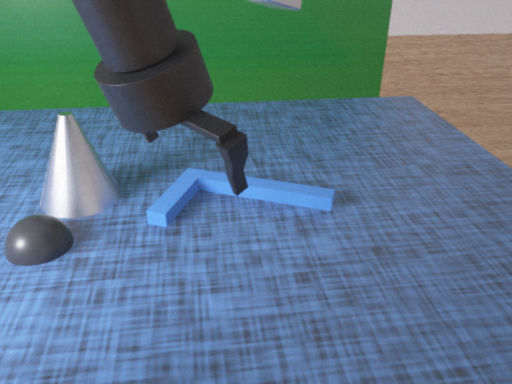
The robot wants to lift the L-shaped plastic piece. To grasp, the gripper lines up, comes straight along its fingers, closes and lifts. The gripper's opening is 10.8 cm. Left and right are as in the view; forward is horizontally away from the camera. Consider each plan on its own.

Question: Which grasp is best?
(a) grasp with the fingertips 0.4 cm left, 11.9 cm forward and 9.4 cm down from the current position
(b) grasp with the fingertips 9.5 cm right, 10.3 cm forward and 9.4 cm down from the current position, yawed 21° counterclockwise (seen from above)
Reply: (a)

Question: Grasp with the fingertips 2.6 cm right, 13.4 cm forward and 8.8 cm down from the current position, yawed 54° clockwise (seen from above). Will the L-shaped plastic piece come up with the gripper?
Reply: Yes.

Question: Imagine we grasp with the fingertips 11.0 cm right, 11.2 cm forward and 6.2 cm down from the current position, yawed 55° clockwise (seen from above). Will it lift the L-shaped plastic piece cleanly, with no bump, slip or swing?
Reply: No.
